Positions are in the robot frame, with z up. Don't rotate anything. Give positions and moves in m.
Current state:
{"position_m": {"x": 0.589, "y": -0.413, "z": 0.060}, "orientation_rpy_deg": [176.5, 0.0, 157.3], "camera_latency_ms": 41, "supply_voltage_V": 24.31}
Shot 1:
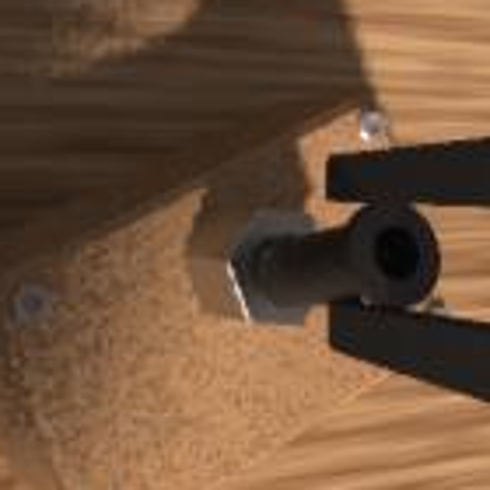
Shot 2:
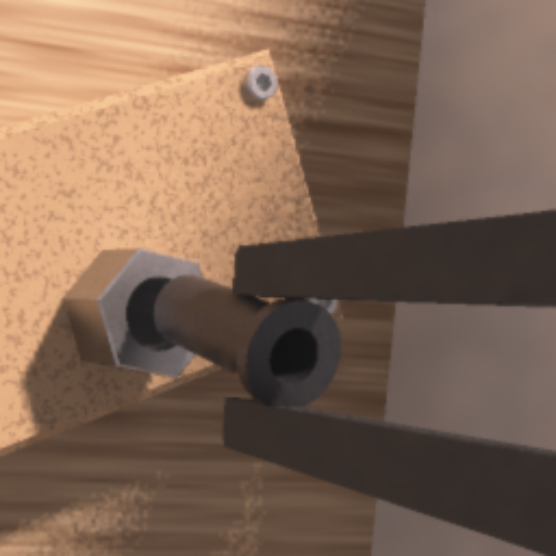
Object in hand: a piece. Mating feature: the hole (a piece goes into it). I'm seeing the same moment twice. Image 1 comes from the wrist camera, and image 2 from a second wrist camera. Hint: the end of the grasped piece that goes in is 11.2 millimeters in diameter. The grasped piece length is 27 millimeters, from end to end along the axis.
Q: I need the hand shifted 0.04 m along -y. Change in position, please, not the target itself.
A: {"x": 0.000, "y": -0.040, "z": 0.000}

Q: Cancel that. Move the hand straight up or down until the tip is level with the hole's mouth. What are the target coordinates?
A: {"x": 0.589, "y": -0.413, "z": 0.056}

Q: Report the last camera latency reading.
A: 41 ms
